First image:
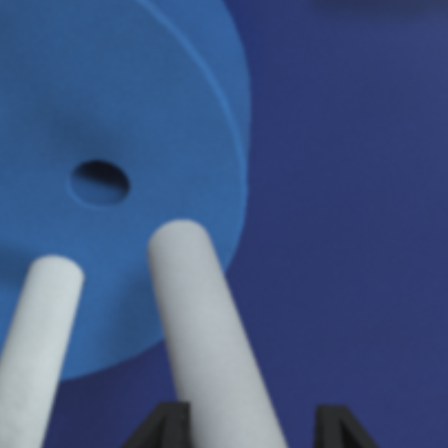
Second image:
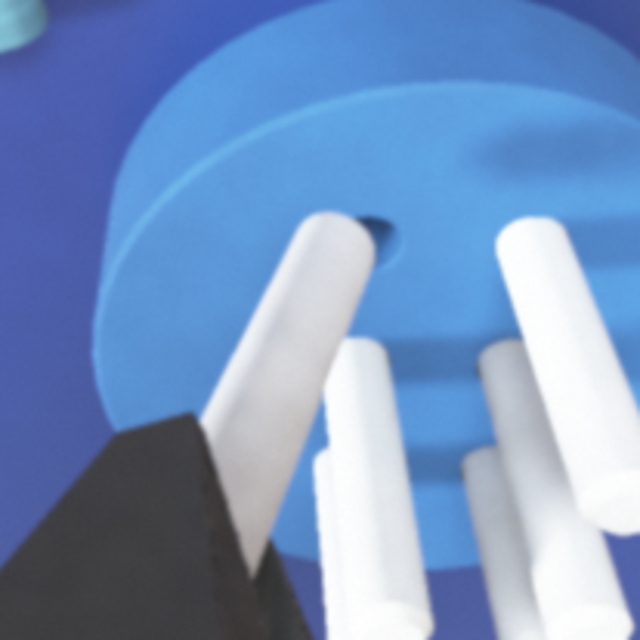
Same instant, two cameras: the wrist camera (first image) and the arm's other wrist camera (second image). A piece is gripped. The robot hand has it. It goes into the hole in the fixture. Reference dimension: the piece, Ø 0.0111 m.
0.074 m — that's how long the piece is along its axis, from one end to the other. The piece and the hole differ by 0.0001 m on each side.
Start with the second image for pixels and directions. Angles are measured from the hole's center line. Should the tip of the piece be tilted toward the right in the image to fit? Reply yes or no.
no

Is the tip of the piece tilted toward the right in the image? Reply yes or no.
yes

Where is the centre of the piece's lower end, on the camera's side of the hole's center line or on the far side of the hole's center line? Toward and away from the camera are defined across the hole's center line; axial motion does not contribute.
Camera's side

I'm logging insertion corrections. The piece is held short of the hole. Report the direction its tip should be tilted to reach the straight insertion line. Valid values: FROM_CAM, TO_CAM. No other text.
TO_CAM

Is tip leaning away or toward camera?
away
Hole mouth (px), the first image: (98, 185)
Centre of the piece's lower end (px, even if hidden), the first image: (177, 246)
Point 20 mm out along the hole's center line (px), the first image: (77, 263)
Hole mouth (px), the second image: (366, 245)
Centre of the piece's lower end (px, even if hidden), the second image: (338, 241)
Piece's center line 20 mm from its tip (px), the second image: (297, 331)
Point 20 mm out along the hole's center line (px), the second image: (382, 342)
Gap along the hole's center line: 0.0159 m
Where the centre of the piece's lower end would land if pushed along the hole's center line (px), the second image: (328, 169)
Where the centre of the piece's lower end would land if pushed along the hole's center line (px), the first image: (185, 185)

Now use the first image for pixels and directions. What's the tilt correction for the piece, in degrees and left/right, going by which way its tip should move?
10° right

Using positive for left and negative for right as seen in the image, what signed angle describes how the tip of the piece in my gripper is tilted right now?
10°

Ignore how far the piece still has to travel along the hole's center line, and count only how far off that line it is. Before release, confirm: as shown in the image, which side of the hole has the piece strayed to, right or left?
Right
